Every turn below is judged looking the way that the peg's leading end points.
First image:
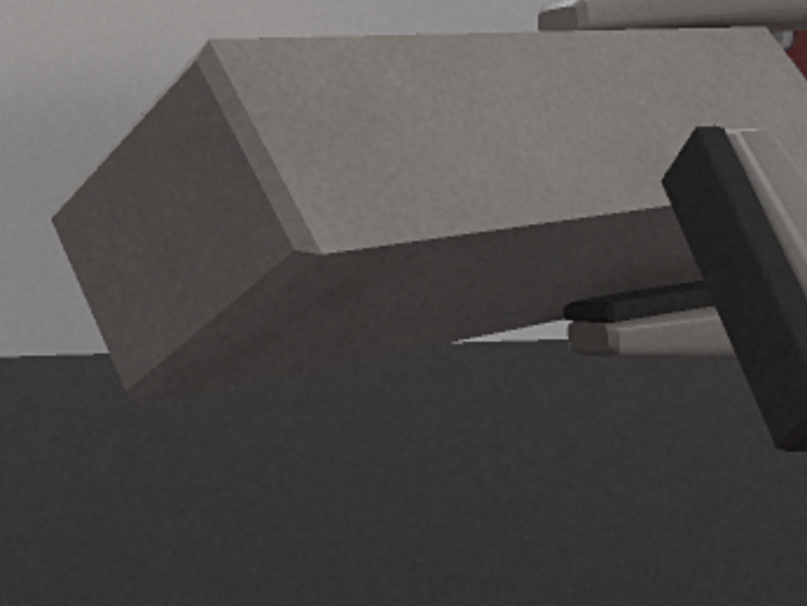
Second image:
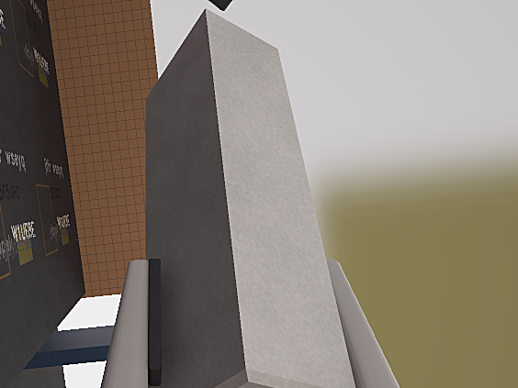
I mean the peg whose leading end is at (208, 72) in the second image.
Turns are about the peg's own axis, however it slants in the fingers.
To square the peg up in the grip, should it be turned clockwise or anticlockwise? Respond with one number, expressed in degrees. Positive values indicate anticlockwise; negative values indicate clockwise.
+29
